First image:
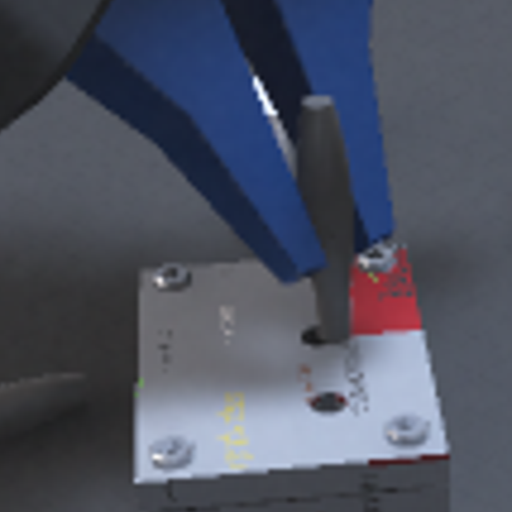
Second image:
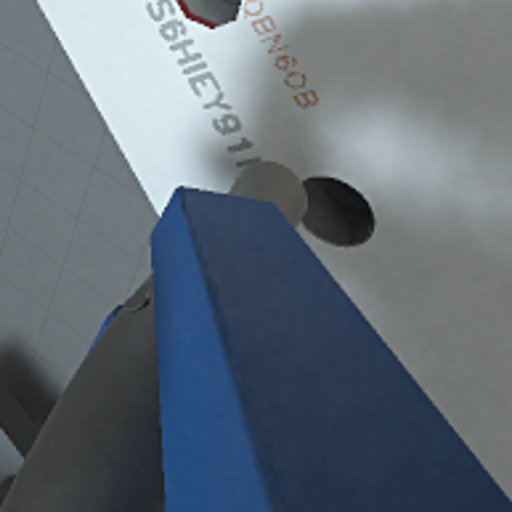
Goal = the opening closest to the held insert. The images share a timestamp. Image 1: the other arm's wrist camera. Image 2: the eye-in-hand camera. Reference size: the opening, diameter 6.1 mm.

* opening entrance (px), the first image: (320, 335)
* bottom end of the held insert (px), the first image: (335, 336)
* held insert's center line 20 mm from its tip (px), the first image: (326, 221)
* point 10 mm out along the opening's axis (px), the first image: (315, 280)
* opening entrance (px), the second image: (332, 211)
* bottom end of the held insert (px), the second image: (275, 187)
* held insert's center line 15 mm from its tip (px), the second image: (203, 308)
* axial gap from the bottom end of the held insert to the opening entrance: 2 mm
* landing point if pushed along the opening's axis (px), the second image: (282, 175)
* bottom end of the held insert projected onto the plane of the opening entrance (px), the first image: (336, 346)

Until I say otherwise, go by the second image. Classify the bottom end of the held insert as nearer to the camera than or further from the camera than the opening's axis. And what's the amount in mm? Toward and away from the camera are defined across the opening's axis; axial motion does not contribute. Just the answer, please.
1 mm nearer

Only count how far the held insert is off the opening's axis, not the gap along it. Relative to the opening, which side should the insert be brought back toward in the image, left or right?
Right

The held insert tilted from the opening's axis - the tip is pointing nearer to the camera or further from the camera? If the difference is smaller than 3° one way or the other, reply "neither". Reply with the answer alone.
neither

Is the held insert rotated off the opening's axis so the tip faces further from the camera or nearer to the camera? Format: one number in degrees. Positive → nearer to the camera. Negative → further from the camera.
0
